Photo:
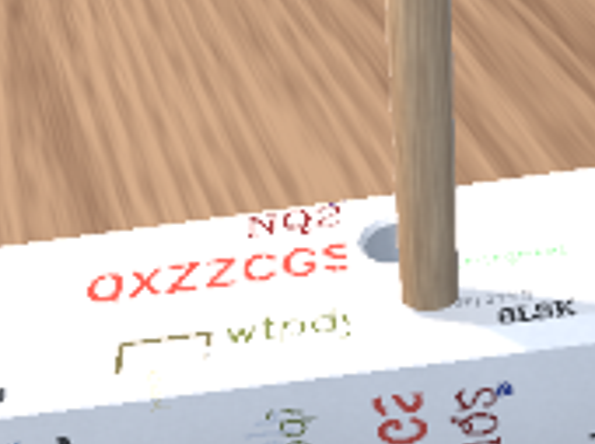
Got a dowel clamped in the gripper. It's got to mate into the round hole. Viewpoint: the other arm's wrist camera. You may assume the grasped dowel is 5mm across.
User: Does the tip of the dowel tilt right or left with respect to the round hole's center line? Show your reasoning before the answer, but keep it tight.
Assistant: Tip at [429, 295]
20 mm back along its center line: [421, 81]
If it were straight, that would be at [403, 97]
The difference has a component of 20.5 px right
At about 12.72 px/mm, that's 20.5 / 12.72 = 1.6 mm
Its rear end leans asin(1.6 / 20) = 5° that way, so its tip points left
Answer: Left
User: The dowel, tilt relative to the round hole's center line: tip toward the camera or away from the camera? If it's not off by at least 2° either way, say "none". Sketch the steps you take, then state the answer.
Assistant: If it were straight, the dowel would be seen about 52° from end-on
It's seen about 59° from end-on
Its rear end leans 59 - 52 = 7° away from the camera, so its tip points toward the camera
Answer: Toward
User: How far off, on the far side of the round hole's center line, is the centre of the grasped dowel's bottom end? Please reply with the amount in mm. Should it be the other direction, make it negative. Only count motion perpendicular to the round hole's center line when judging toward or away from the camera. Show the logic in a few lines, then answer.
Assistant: Tip at [429, 295], round hole at [398, 238]
Gap along the axis ≈ 0.5 mm
Pushed straight in, it lands at [430, 300]
Its miss has a component of 65.9 px toward the camera
Scale that way ≈ 6.77 px/mm
Offset = 65.9 / 6.77 = 9.7 mm
Answer: -9.7
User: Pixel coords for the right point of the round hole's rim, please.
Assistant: [433, 233]
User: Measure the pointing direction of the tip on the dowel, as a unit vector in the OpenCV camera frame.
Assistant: [0.06, 0.83, 0.55]
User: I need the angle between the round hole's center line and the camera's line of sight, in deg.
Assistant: 54°
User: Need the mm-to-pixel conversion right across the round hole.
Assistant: 10.9
